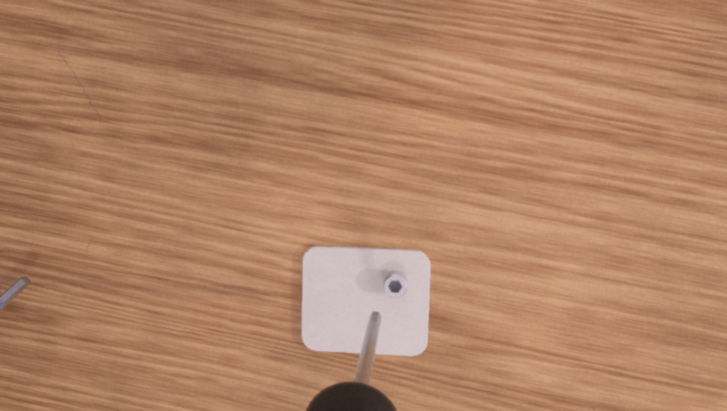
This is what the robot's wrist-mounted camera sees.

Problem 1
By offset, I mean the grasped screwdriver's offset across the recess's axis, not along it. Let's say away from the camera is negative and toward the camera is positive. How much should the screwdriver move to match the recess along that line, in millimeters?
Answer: +6.4 mm

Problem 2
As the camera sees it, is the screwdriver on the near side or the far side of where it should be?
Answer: the far side

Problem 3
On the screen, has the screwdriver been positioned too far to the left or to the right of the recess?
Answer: It has been positioned too far to the left.
